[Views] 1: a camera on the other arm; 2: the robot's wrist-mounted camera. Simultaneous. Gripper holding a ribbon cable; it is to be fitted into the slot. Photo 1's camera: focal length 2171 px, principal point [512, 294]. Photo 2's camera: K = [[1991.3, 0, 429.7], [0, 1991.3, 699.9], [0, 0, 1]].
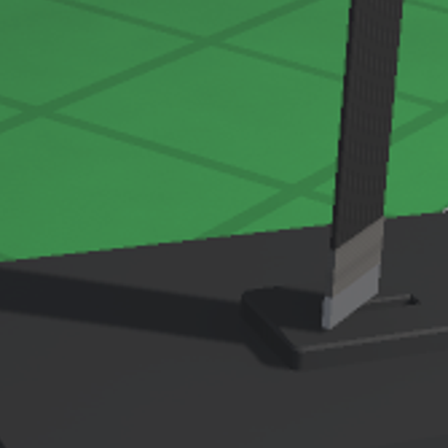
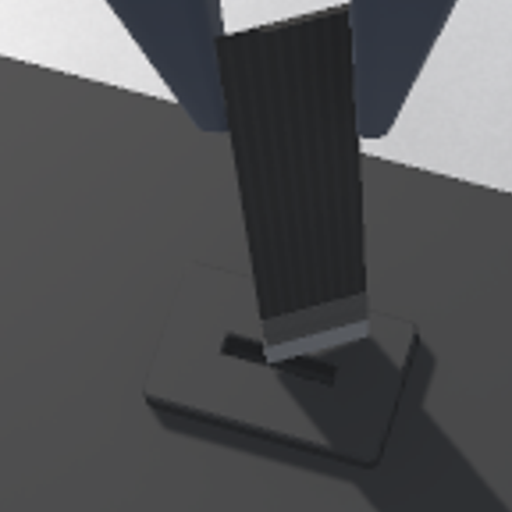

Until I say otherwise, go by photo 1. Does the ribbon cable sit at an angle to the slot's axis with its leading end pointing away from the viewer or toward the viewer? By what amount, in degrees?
Away, 3.5 degrees
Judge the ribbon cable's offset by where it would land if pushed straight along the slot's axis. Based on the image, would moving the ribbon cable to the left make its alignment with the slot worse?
Yes
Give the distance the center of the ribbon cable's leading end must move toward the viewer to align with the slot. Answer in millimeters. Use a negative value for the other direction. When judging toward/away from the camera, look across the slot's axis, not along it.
-3.6
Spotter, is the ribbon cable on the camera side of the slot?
Yes
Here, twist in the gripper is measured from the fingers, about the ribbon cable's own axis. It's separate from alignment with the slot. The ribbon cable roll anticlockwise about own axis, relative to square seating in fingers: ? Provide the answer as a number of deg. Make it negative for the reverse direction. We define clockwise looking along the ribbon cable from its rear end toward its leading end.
19.1
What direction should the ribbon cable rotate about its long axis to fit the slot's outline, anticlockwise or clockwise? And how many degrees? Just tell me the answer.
Clockwise, 34.2 degrees
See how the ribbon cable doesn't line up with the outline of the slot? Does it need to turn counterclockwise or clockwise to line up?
clockwise
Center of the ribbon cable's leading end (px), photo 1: [350, 309]
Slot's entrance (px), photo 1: [368, 305]
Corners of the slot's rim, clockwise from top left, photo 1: [318, 307], [410, 295], [418, 302], [325, 315]
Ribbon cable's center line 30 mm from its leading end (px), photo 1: [371, 68]
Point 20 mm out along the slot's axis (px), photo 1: [383, 145]
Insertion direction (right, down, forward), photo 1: [-0.11, 0.90, 0.41]
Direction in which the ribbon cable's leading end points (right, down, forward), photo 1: [-0.11, 0.88, 0.47]
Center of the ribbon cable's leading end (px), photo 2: [317, 345]
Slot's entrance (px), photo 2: [279, 358]
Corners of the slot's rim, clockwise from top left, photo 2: [228, 334], [337, 365], [331, 383], [222, 352]
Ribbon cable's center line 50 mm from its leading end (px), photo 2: [290, 87]
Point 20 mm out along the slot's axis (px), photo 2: [257, 281]
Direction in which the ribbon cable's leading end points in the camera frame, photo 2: [-0.01, 0.25, 0.97]
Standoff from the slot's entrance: 0.9 mm
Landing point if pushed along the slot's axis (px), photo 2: [318, 348]
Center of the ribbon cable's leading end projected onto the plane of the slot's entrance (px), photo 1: [349, 316]
